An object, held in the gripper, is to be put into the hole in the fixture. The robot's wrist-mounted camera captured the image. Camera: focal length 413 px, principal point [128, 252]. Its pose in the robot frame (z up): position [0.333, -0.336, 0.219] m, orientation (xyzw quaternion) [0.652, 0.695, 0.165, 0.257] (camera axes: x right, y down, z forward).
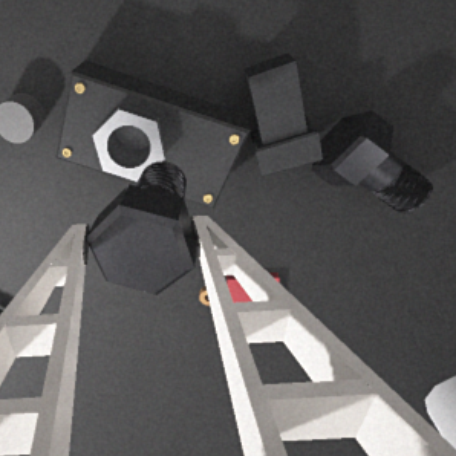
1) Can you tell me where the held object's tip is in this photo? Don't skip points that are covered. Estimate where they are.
[163, 182]

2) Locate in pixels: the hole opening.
[128, 147]

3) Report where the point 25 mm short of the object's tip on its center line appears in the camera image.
[152, 213]

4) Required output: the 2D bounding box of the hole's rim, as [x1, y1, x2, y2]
[106, 125, 150, 168]

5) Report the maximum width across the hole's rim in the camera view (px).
45

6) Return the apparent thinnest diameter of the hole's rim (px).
42

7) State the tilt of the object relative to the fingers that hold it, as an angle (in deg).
14

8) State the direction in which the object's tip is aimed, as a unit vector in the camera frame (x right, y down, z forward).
[0.22, -0.59, 0.78]

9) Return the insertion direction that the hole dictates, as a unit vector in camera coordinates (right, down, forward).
[0.14, -0.56, 0.81]

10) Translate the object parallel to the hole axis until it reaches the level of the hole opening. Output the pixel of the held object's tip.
[167, 158]

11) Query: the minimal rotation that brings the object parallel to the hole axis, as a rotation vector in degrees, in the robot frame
[-5, -2, 0]

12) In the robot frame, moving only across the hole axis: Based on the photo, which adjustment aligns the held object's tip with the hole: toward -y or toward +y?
-y

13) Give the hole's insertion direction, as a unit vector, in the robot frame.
[0.00, 0.00, -1.00]

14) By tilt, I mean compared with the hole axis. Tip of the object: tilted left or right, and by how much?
Right by 4°

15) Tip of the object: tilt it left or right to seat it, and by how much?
Left by 4°

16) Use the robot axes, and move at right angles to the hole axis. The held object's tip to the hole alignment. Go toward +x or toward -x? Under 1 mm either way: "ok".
-x

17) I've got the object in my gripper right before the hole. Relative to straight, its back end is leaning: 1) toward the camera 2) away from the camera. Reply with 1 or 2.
2

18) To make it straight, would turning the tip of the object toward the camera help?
No
